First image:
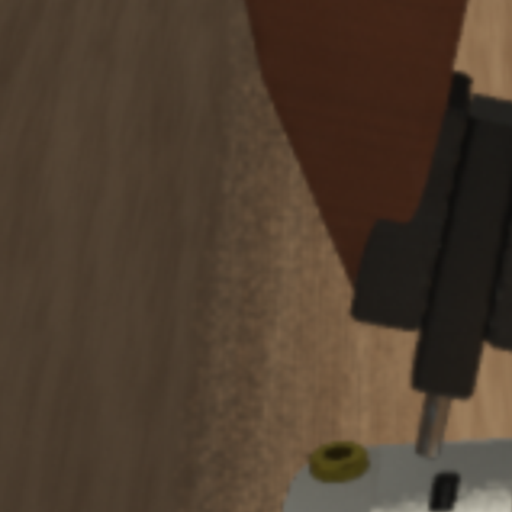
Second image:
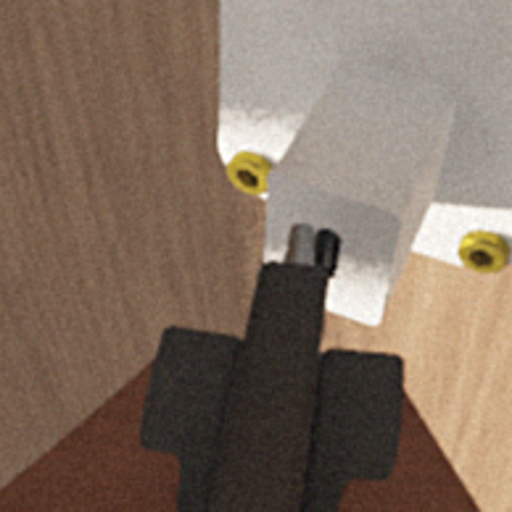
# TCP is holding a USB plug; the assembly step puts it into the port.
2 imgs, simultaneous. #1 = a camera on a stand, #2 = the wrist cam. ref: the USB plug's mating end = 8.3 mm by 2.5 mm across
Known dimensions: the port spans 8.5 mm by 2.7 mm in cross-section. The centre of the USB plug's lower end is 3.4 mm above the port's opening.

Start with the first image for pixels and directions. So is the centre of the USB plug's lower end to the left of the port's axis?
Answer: Yes
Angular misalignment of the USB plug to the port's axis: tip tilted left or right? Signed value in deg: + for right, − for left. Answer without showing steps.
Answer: -17.6
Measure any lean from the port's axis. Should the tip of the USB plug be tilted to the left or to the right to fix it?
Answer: The tip should be tilted to the right.
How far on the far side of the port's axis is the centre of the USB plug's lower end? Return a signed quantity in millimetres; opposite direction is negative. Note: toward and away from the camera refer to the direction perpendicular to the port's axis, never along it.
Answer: 3.7
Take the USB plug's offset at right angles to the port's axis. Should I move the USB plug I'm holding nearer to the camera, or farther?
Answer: I should move it nearer.
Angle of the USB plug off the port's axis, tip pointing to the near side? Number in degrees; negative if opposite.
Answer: 7.2
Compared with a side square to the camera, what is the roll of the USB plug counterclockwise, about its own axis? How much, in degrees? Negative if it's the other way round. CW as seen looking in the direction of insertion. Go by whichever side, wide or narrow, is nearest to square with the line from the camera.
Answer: 2.0
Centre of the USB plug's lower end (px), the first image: (428, 445)
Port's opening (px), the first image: (444, 492)
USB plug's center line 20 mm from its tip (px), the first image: (469, 254)
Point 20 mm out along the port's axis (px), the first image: (422, 309)
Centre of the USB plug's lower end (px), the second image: (301, 252)
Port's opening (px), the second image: (326, 254)
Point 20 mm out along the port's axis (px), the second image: (239, 408)
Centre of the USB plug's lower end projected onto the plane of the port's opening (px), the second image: (314, 228)
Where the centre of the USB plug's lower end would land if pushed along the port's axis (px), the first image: (431, 475)
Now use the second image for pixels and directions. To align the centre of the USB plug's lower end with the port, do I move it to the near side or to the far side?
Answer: Far side
